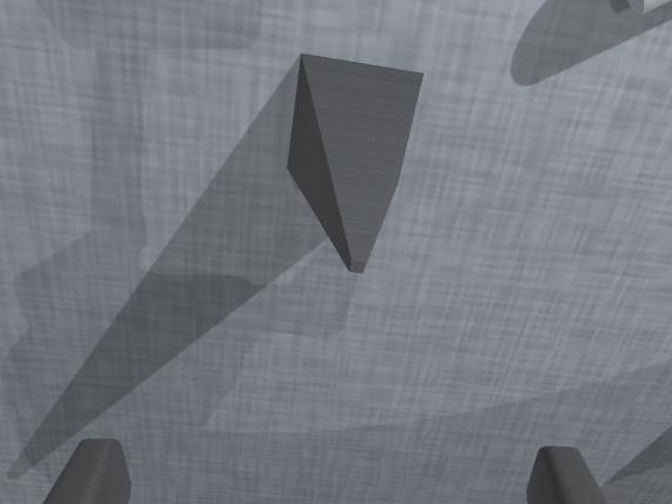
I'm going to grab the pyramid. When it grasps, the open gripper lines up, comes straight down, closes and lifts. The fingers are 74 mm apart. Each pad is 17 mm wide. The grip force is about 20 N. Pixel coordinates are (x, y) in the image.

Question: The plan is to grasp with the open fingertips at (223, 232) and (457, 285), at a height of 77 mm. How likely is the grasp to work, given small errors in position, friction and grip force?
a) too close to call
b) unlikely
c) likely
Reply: a
